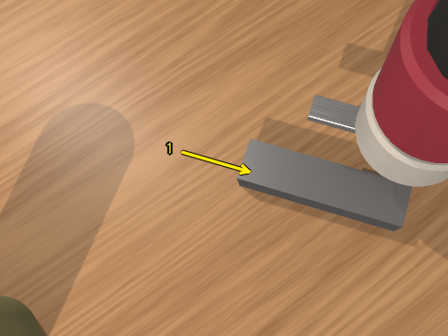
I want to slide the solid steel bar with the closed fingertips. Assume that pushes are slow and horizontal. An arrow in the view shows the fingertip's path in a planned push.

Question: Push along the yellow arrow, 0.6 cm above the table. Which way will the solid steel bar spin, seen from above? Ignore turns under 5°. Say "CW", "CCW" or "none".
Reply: none
